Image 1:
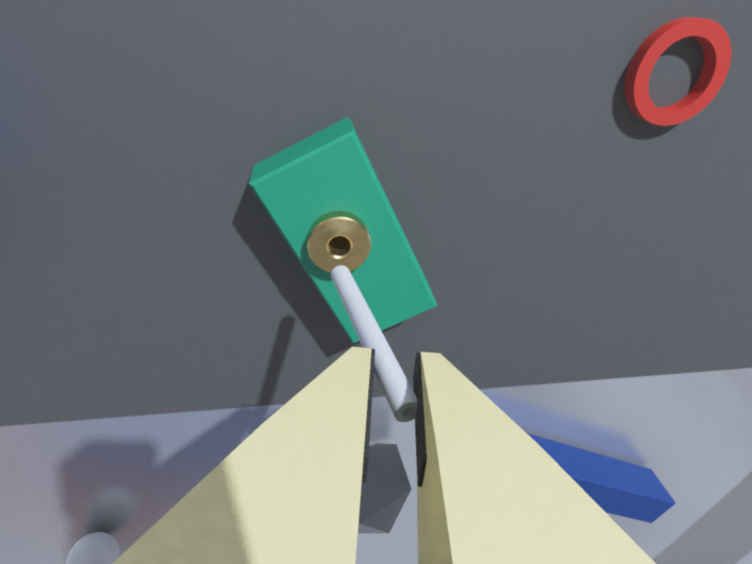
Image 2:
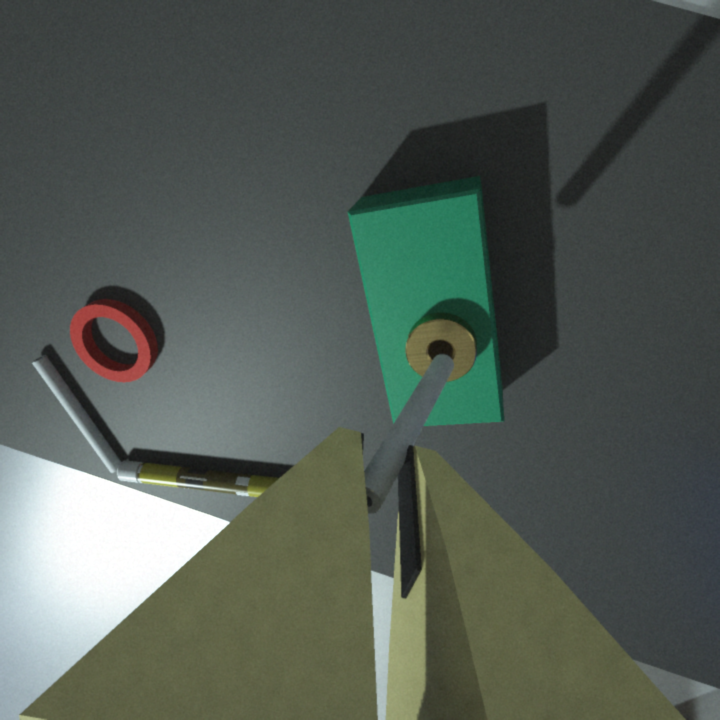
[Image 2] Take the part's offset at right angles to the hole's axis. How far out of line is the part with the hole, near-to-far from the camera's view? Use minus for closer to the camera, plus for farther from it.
-3.0 mm

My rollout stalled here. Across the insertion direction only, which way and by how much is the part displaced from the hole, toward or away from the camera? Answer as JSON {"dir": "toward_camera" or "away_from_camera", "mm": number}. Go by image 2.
{"dir": "toward_camera", "mm": 3.0}

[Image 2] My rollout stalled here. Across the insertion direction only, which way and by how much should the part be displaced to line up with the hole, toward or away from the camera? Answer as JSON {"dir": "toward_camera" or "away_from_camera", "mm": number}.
{"dir": "away_from_camera", "mm": 3.0}

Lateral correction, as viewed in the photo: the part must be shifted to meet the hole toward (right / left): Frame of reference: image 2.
Left

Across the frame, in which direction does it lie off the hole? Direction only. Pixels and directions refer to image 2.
right

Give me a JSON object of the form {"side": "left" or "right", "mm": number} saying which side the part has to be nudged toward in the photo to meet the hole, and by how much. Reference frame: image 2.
{"side": "left", "mm": 1.2}

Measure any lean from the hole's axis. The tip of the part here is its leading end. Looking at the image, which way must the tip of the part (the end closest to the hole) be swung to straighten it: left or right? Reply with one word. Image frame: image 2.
left

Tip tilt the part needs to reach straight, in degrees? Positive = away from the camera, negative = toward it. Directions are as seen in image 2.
-2°
